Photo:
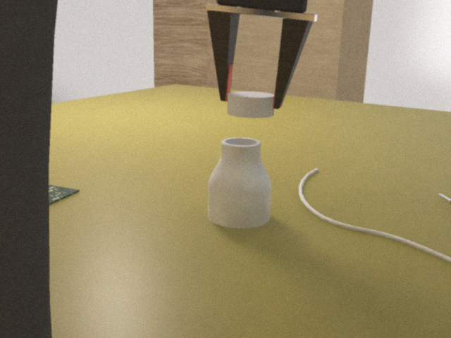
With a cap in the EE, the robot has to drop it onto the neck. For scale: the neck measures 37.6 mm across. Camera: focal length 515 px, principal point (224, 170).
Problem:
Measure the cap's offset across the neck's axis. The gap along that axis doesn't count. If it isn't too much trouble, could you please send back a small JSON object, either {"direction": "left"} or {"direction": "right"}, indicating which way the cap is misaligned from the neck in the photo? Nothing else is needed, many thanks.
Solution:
{"direction": "right"}
